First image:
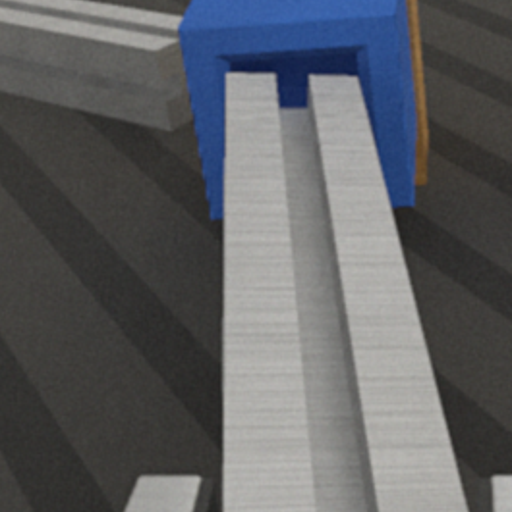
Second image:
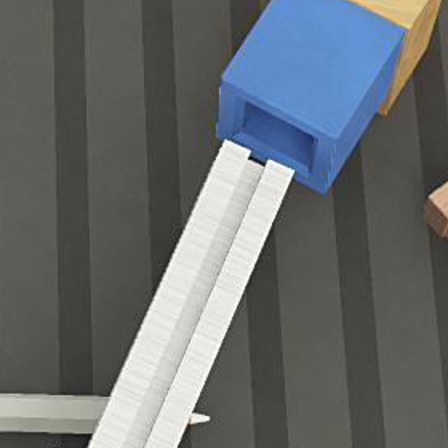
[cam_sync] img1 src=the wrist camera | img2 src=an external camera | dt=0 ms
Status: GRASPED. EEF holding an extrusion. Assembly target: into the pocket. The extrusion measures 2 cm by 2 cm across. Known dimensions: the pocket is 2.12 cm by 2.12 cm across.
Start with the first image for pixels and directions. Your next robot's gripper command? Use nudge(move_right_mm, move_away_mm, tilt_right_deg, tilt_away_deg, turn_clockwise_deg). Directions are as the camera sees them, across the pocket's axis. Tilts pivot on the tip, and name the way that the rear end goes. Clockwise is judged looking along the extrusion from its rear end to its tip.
nudge(1.0, 2.9, -8, 2, -9)
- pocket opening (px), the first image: x=299, y=121
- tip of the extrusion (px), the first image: x=289, y=134
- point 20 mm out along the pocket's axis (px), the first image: x=287, y=173
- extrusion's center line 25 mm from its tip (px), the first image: x=297, y=206
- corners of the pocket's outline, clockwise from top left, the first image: x=226, y=66, x=356, y=57, x=369, y=173, x=245, y=182
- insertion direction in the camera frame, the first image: [0.00, -0.46, 0.89]
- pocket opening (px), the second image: x=273, y=138
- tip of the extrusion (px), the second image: x=252, y=168
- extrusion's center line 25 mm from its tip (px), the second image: x=217, y=248
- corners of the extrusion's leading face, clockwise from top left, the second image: x=225, y=139, x=294, y=170, x=277, y=197, x=211, y=166
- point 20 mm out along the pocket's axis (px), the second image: x=237, y=195
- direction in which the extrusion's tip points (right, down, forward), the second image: [0.38, -0.87, 0.32]
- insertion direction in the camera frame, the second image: [0.51, -0.80, 0.30]
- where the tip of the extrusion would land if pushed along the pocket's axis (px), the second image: x=274, y=133
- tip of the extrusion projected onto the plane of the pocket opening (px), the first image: x=297, y=103
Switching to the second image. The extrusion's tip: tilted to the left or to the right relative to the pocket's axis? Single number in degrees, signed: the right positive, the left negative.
-8.2
